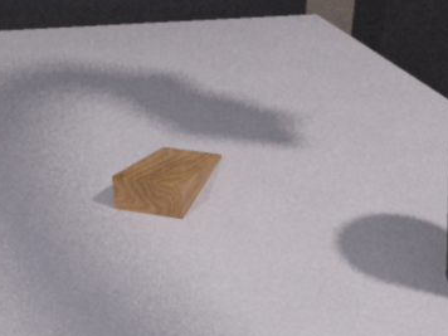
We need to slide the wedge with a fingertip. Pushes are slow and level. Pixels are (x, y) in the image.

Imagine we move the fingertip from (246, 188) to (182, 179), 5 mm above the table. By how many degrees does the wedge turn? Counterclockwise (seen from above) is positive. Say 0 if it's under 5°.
16
